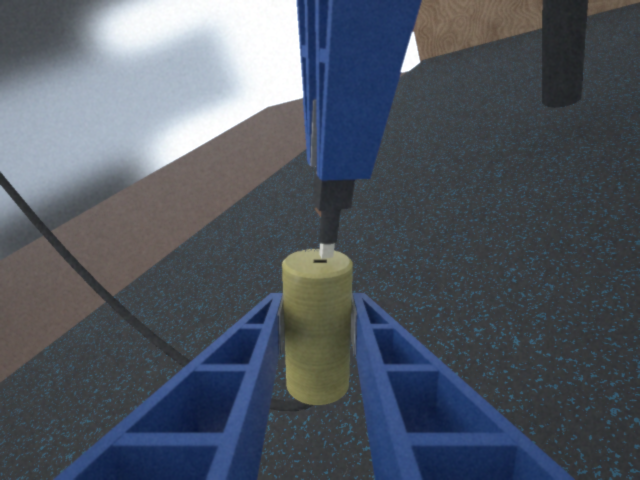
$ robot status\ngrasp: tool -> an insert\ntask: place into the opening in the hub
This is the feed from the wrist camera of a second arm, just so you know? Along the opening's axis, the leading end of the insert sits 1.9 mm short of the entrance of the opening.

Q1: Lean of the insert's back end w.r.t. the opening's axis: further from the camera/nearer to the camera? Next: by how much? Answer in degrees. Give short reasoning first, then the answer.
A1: If it were straight, the insert would be seen about 68° from end-on
It's seen about 56° from end-on
Its back end leans 68 - 56 = 12° nearer to the camera, so its tip points further from the camera
So: nearer, 12°
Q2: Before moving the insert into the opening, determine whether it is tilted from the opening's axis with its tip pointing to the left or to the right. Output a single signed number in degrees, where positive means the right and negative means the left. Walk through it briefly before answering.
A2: Tip at [326, 256]
20 mm back along its center line: [332, 198]
If it were straight, that would be at [326, 193]
The difference has a component of 5.7 px to the right
At about 3.44 px/mm, that's 5.7 / 3.44 = 1.7 mm
Its back end leans asin(1.7 / 20) = 5° that way, so its tip points to the left
So: -5
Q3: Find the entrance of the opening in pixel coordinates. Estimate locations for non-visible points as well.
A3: [320, 261]
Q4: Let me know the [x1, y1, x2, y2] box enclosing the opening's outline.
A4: [313, 259, 326, 263]
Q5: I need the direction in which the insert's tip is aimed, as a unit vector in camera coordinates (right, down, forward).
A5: [-0.08, 0.85, 0.53]
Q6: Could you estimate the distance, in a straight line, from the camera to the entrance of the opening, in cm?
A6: 12.3 cm
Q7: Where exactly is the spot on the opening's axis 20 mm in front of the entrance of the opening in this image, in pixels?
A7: [320, 199]
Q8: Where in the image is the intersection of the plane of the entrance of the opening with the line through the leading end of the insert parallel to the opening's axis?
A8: [326, 261]
